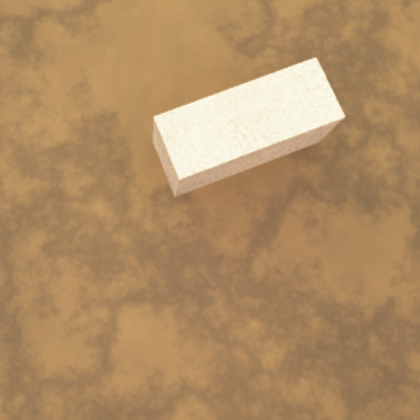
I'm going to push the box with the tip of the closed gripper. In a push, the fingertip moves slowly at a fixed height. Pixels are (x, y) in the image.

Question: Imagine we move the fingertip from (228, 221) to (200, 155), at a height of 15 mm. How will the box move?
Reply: It slides, and turns clockwise by about 35° (seen from above).
